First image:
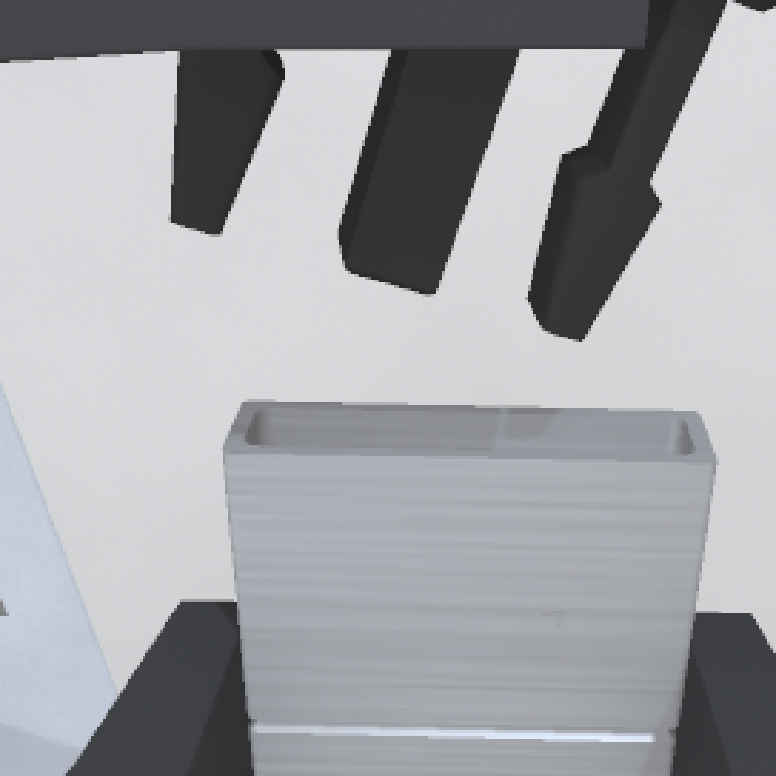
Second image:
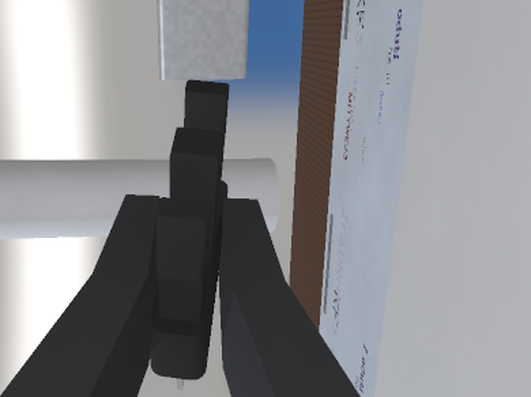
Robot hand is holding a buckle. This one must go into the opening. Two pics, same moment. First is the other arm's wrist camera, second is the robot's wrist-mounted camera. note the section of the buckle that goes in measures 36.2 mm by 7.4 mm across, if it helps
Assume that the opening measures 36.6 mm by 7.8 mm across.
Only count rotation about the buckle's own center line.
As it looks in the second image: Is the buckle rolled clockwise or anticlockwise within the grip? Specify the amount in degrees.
clockwise, 6.0°
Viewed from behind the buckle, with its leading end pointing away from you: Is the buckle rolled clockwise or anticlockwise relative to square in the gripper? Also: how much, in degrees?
anticlockwise, 6.0°
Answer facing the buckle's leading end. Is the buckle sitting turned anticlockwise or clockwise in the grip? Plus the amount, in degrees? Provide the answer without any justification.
clockwise, 6.0°
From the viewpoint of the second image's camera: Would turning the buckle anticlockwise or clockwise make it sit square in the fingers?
anticlockwise
